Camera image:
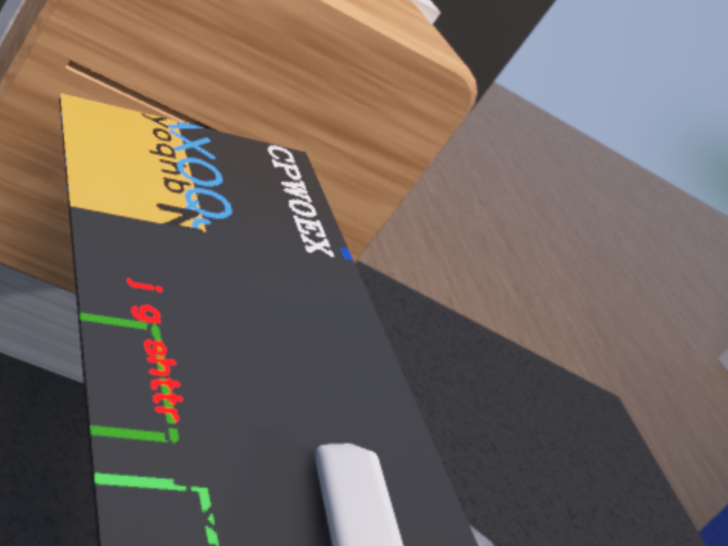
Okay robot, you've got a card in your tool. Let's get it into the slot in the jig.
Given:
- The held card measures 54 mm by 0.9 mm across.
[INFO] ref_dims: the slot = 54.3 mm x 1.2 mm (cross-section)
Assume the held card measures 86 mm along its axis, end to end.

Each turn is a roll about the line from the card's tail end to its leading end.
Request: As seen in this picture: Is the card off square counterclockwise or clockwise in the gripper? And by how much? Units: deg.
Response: Clockwise, 25°
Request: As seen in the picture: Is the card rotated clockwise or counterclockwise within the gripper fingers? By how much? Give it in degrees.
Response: Clockwise, 25°
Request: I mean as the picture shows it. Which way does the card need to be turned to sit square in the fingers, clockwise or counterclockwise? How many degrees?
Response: Counterclockwise, 25°
